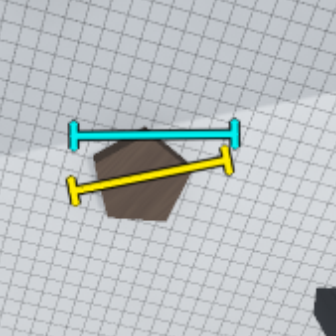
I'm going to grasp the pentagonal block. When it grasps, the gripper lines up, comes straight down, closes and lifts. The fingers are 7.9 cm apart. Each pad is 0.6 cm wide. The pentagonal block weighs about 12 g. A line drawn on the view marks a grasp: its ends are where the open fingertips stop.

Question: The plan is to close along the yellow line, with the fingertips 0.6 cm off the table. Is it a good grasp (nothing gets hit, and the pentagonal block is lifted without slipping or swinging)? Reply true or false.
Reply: true
